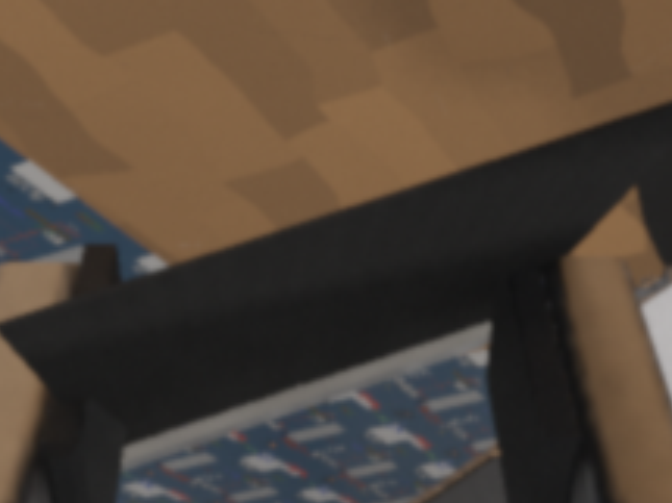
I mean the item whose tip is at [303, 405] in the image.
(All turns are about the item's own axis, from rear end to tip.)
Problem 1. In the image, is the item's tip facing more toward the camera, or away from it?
away
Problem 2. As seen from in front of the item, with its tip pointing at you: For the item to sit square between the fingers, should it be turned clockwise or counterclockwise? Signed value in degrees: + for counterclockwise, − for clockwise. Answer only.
+19
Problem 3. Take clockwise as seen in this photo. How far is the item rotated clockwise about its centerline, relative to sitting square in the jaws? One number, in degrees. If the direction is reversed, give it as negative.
-19
